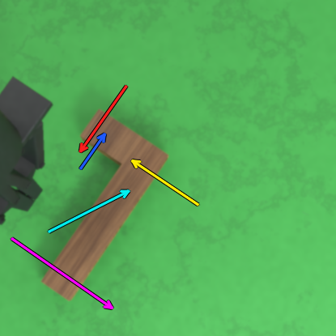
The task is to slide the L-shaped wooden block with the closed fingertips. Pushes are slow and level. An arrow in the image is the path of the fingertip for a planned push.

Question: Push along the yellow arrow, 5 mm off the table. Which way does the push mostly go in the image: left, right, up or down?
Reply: left

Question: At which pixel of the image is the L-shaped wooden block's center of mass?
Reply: (107, 199)

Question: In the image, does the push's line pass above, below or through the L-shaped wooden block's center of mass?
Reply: Above it

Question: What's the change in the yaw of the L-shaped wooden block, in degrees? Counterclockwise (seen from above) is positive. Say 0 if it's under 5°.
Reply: 19
